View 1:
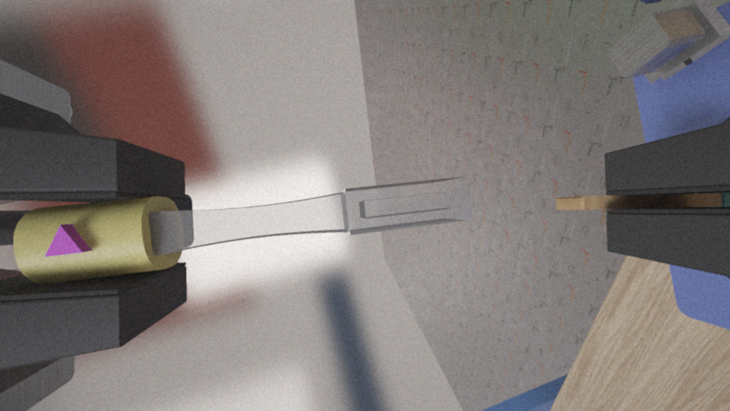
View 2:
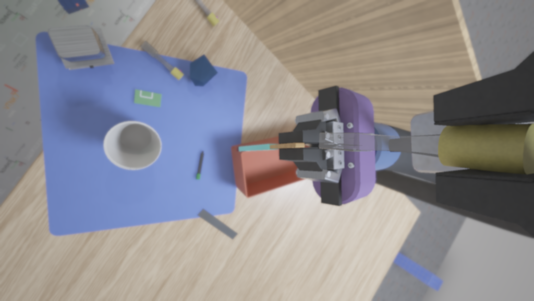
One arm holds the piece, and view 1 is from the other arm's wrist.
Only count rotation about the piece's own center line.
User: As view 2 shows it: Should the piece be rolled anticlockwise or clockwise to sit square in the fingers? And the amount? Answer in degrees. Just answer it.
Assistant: 0°

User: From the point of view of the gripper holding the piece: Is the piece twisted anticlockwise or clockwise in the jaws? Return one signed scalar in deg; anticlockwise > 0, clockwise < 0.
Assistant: 0

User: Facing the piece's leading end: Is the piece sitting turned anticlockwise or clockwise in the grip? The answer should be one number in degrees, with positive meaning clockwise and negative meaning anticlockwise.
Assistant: 0
